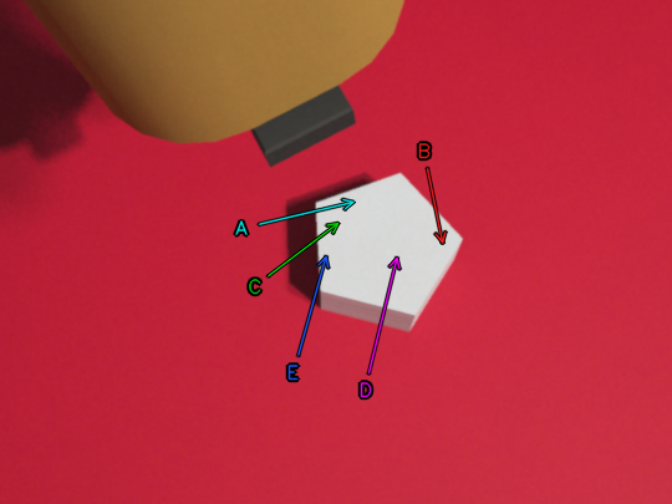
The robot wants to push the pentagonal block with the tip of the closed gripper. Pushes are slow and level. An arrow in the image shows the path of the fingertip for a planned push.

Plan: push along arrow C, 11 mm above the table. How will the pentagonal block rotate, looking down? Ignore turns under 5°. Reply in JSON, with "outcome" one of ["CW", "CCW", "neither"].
{"outcome": "CW"}
